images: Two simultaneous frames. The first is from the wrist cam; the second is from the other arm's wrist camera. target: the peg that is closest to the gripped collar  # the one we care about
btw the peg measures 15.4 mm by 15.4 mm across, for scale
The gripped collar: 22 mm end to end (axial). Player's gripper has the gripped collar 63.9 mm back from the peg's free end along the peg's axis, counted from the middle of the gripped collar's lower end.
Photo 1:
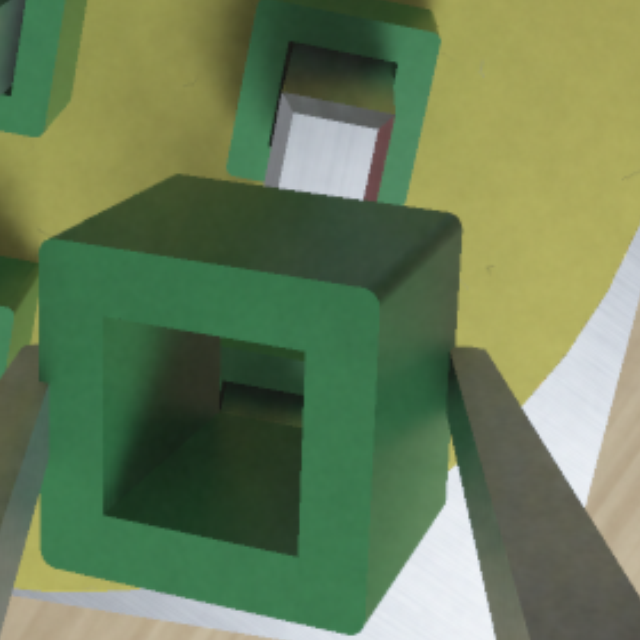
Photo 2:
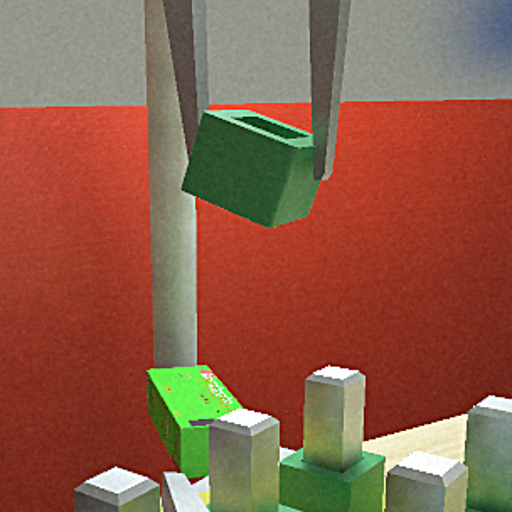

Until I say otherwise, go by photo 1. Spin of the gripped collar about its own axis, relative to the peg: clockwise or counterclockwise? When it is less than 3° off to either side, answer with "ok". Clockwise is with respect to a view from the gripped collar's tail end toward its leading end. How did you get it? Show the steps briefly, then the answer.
Across its leading end, its midline runs from (165, 317) to (455, 366)
Matched to the peg, that would run from (167, 294) to (451, 390)
So it's rolled about 9° counterclockwise
Final answer: Counterclockwise
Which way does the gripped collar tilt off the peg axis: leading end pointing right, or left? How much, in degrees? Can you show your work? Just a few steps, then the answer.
Leading end at (306, 341)
20 mm back along its center line: (210, 427)
If it were straight, that would be at (296, 438)
The difference has a component of 87.1 px left
At about 12.72 px/mm, that's 87.1 / 12.72 = 6.8 mm
Its tail end leans asin(6.8 / 20) = 20° that way, so its leading end points right
Final answer: 20° right
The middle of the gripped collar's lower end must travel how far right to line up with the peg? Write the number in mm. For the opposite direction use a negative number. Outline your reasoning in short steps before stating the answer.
Leading end at (306, 341), peg at (327, 161)
Gap along the axis ≈ 63.9 mm
Pushed straight on, it lands at (325, 157)
Its miss has a component of 2.8 px left
Scale that way ≈ 7.53 px/mm
Offset = 2.8 / 7.53 = 0.4 mm
Final answer: +0.4
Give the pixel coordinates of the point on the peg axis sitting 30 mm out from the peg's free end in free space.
(320, 232)
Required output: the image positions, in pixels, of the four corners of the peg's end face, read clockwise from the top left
(293, 112), (378, 129), (360, 210), (277, 194)
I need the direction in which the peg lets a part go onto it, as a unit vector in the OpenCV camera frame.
[-0.05, -0.24, 0.97]
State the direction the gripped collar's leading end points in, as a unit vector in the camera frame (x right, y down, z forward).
[0.30, -0.20, 0.93]
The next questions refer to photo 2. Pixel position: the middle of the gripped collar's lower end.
(245, 203)
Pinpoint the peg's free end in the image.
(244, 417)
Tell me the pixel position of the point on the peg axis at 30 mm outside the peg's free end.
(244, 320)
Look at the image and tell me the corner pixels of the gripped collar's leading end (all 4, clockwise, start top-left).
(178, 189), (225, 181), (309, 216), (269, 229)
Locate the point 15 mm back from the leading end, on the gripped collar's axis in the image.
(262, 151)
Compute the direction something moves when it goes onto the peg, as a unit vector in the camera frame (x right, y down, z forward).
[0.03, 0.96, 0.26]
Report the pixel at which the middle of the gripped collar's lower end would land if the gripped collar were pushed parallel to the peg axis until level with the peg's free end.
(244, 418)
